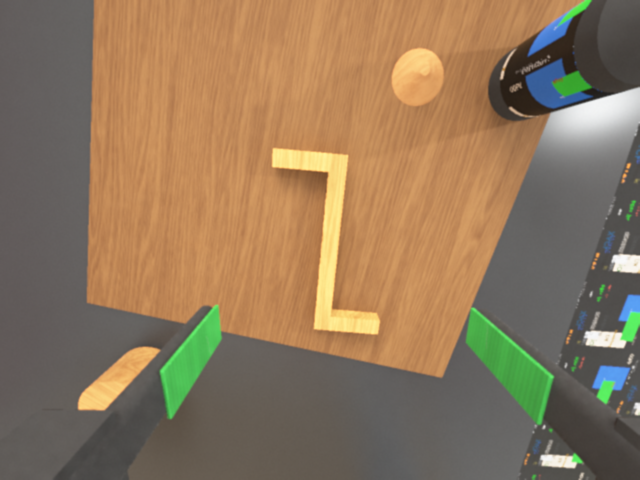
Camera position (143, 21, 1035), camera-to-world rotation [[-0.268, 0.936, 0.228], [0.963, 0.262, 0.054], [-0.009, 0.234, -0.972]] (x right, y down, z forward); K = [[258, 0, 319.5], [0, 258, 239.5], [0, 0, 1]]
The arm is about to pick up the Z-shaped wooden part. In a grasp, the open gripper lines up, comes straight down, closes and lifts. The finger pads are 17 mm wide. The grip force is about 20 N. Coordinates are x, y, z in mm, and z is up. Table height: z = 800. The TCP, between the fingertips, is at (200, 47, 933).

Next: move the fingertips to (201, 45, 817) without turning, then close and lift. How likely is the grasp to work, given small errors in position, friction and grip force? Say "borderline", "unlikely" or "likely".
unlikely
